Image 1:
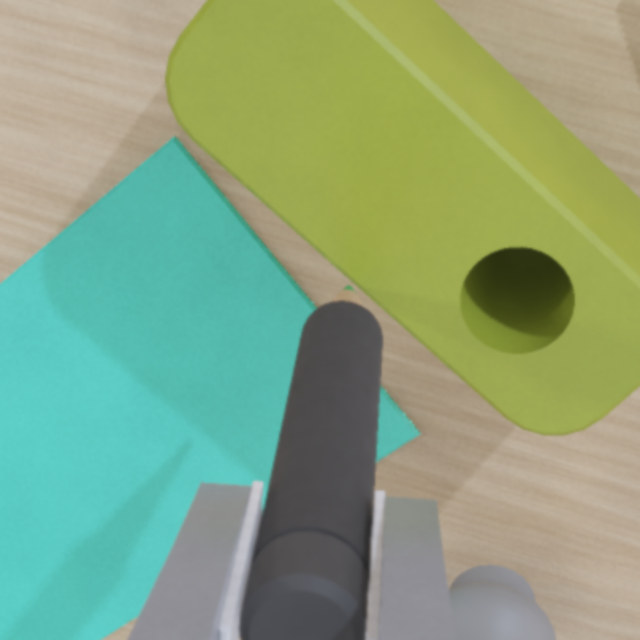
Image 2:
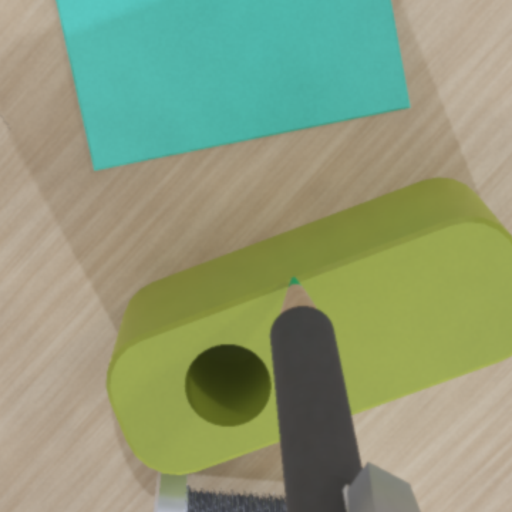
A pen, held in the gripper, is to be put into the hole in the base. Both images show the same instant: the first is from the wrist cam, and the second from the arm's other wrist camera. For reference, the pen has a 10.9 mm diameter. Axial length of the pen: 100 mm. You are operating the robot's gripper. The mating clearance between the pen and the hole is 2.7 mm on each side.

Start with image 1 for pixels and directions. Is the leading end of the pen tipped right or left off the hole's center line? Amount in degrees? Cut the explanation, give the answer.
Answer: Left, 5 deg

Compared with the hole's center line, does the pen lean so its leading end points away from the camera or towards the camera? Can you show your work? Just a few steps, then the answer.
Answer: If it were straight, the pen would be seen about 23° from end-on
It's seen about 17° from end-on
Its back end leans 23 - 17 = 6° towards the camera, so its leading end points away from the camera
Answer: Away
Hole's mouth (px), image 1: (517, 301)
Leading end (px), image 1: (348, 288)
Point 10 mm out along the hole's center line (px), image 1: (513, 328)
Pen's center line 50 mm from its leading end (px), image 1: (331, 416)
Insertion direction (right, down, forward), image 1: [0.19, -0.51, 0.84]
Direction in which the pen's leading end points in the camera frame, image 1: [0.08, -0.45, 0.89]
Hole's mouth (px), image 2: (227, 385)
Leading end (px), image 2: (293, 279)
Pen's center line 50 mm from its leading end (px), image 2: (314, 415)
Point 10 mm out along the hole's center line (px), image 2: (227, 405)
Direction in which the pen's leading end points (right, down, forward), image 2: [0.00, -0.31, 0.95]
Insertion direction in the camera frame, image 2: [0.03, -0.18, 0.98]
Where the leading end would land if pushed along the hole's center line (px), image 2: (293, 277)
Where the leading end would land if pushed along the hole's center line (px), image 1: (350, 285)
